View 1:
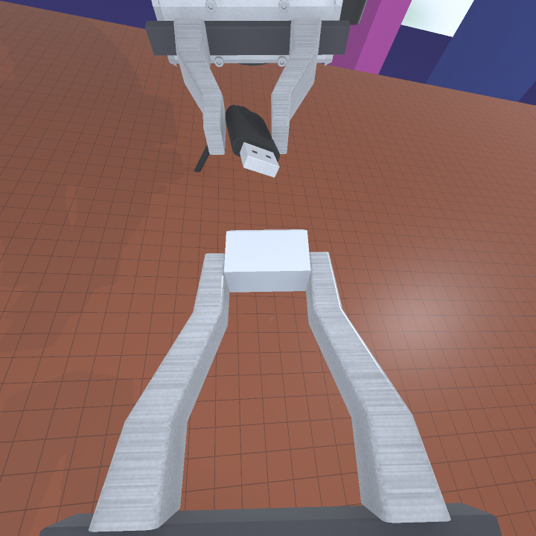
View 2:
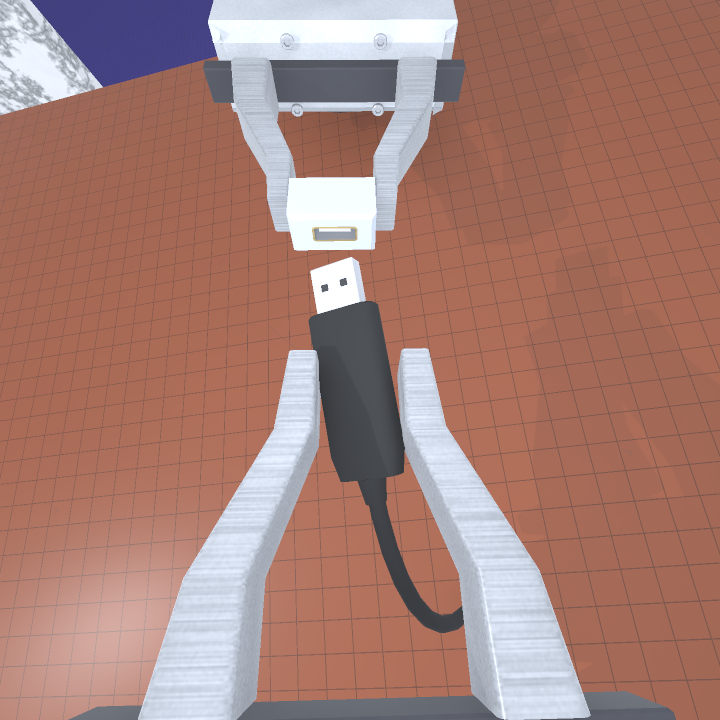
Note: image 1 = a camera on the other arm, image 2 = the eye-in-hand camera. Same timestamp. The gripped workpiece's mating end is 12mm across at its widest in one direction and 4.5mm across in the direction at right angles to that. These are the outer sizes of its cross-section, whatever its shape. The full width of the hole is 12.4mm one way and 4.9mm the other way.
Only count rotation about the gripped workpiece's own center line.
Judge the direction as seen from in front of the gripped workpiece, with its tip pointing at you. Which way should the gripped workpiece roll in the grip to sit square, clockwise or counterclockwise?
Counterclockwise
